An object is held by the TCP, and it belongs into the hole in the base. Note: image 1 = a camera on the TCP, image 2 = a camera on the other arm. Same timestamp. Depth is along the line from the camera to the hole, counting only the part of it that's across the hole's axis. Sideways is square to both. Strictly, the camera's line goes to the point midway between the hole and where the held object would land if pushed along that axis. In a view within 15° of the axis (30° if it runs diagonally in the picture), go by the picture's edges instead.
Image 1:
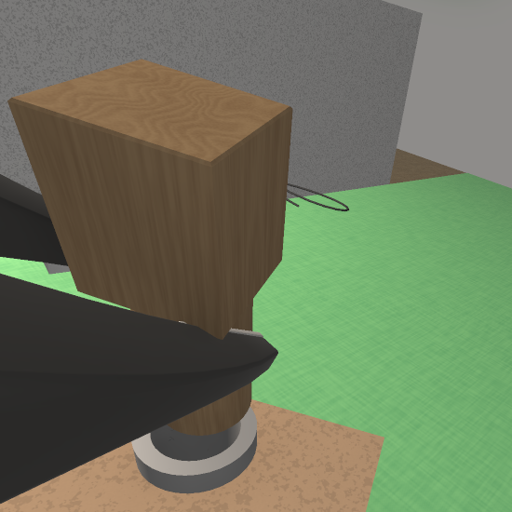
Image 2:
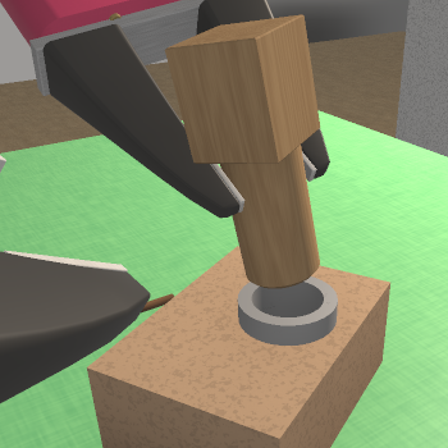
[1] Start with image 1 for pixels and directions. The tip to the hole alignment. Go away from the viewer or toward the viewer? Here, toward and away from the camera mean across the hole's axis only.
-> away

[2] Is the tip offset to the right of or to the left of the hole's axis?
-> right

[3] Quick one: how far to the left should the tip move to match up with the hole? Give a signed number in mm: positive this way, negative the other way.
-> 4

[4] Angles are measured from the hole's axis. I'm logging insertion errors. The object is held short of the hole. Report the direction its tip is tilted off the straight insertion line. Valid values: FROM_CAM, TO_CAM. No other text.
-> FROM_CAM

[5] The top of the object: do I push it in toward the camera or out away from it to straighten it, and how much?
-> Out away from the camera, 10 degrees

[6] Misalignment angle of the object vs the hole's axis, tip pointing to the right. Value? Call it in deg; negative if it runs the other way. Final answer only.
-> 1

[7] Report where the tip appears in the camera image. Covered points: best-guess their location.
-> [205, 400]

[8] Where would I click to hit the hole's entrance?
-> [197, 427]

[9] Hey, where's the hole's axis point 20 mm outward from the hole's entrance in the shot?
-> [192, 385]

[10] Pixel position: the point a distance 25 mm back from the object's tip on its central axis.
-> [199, 350]

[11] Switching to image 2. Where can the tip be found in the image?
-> [283, 271]

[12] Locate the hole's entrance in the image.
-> [287, 297]

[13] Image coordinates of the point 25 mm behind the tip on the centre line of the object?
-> [272, 215]

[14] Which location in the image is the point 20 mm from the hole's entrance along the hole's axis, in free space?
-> [288, 255]

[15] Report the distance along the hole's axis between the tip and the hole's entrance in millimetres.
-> 15 mm

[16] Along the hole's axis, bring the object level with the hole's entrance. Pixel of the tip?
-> [283, 302]

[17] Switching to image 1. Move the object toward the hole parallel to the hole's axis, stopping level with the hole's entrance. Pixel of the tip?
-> [208, 430]
